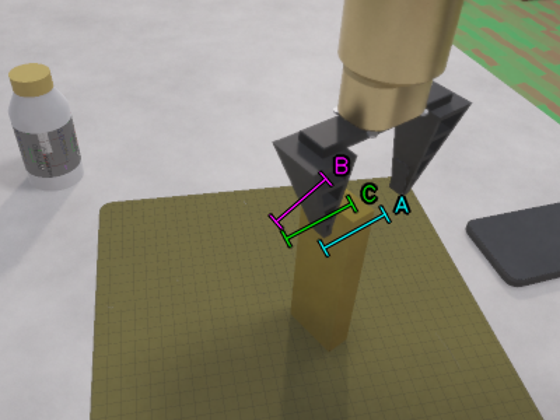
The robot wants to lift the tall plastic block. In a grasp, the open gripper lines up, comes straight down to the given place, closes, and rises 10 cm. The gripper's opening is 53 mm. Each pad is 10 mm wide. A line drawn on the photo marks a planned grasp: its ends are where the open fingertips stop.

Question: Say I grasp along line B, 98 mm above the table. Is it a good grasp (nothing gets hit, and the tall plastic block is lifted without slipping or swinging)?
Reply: No.
